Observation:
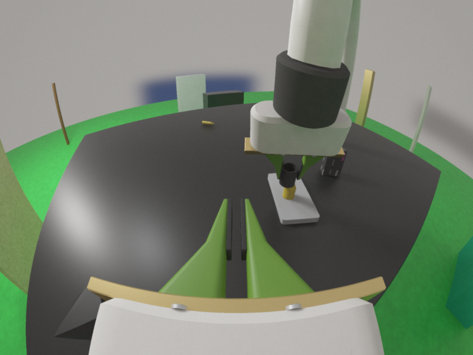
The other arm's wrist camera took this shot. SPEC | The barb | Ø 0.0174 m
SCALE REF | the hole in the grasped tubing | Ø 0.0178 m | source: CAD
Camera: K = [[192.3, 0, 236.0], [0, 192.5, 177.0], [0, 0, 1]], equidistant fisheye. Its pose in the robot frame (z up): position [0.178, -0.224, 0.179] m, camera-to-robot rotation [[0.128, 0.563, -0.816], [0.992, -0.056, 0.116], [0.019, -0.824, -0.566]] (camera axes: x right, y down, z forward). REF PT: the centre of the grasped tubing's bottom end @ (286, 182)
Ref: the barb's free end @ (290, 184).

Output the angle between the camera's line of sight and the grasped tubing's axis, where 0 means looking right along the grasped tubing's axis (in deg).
48.8

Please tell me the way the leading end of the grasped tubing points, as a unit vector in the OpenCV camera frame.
[0.02, 0.76, 0.65]

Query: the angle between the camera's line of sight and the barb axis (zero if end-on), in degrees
55.3

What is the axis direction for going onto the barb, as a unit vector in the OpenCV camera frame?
[-0.02, 0.82, 0.57]

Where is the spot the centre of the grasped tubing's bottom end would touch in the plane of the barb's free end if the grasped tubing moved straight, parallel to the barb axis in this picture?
(286, 184)

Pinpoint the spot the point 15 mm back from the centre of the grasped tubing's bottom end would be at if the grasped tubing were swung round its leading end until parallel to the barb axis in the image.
(288, 173)

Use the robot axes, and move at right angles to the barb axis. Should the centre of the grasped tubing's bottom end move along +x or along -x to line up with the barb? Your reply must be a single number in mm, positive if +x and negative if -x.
+1.4

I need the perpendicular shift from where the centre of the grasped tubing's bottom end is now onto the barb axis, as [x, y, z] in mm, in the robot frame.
[1.4, 5.7, 0.0]

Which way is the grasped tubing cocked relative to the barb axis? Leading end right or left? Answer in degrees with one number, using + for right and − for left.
+0.1

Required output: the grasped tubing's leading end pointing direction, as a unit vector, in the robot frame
[-0.11, 0.06, -0.99]

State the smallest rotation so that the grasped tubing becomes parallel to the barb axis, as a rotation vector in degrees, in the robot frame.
[-3, -6, 0]
